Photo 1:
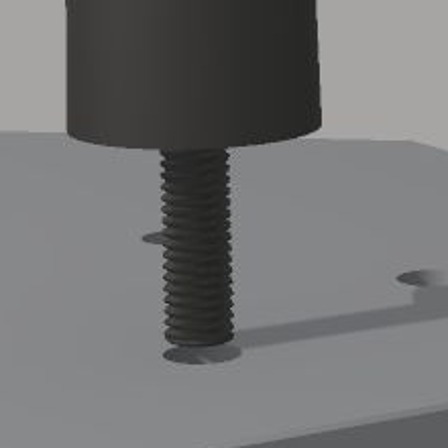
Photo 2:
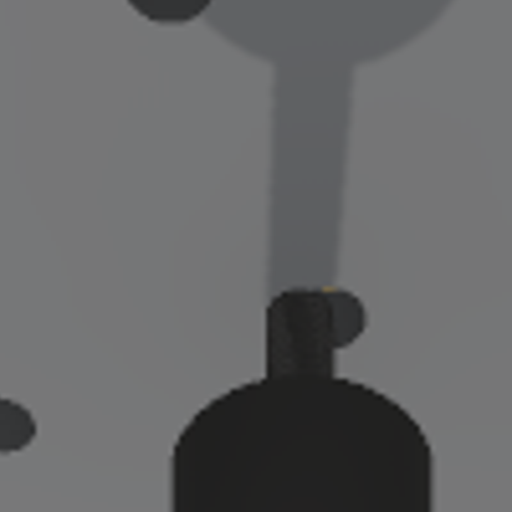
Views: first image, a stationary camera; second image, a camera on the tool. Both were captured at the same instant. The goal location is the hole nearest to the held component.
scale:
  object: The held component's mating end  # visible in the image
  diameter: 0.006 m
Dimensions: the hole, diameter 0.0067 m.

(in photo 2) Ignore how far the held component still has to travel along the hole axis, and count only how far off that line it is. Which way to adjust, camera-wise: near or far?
Far.
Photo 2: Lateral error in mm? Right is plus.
-2.3 mm
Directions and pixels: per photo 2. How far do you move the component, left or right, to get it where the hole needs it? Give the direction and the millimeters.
2.3 mm right
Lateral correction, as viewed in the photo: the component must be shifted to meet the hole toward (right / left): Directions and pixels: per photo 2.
Right
